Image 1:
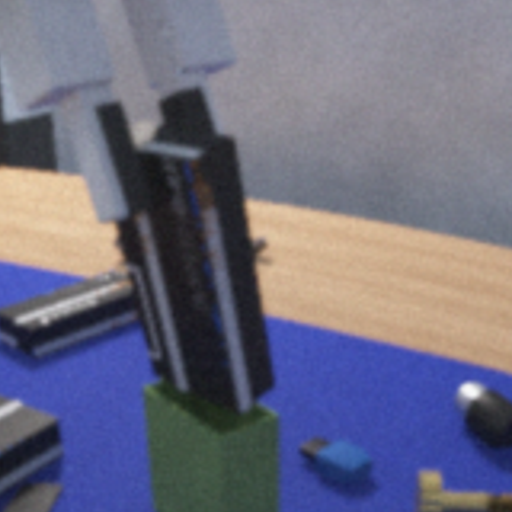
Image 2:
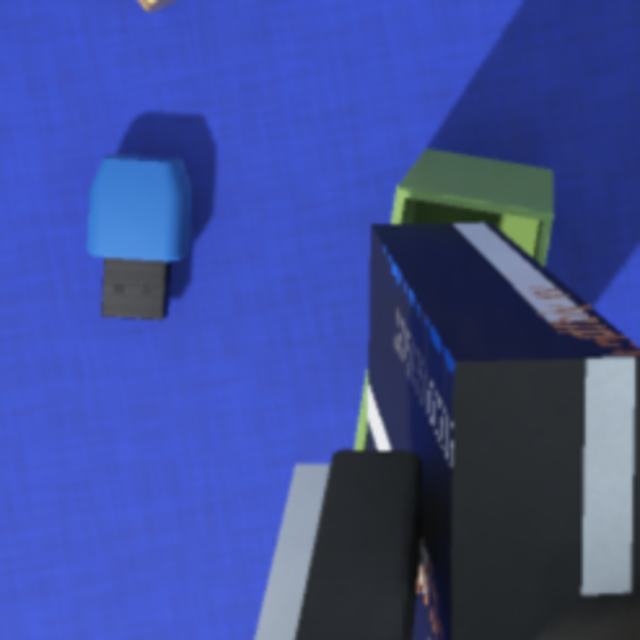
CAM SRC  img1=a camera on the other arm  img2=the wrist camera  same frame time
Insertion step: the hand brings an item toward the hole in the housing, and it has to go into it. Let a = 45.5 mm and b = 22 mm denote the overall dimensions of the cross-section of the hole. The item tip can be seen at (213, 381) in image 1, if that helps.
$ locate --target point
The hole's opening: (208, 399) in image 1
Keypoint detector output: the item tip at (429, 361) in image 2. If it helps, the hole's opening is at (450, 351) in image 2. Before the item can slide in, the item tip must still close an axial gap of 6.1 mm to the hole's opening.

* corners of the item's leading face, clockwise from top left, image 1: (153, 376), (190, 350), (276, 386), (238, 416)
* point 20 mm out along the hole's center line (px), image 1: (206, 347)
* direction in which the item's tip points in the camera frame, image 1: [0.17, 0.76, 0.63]
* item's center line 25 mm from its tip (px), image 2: (452, 404)
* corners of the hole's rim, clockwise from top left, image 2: (404, 197), (543, 220), (495, 504), (358, 480)
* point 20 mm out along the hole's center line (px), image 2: (441, 385)
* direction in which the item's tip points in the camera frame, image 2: [-0.18, -0.02, 0.98]
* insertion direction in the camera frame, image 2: [0.02, -0.04, 1.00]
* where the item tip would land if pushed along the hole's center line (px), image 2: (432, 351)
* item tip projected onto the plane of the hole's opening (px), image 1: (213, 396)

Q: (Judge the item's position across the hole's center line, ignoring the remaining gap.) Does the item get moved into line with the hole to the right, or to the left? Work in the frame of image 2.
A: right

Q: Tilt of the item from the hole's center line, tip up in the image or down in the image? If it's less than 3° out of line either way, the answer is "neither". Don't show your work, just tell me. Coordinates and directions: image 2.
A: neither

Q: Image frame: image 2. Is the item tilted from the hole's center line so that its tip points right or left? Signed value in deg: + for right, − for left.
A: -12

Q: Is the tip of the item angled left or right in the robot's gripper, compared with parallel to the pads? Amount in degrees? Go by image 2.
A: 11° left

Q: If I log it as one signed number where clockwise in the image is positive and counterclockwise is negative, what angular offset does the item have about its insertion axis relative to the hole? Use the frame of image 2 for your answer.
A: -8°

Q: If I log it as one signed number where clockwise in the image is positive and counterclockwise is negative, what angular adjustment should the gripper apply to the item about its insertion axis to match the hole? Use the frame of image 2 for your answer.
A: 8°

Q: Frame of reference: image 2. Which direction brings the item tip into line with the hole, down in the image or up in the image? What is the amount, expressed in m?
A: 0.0000 m
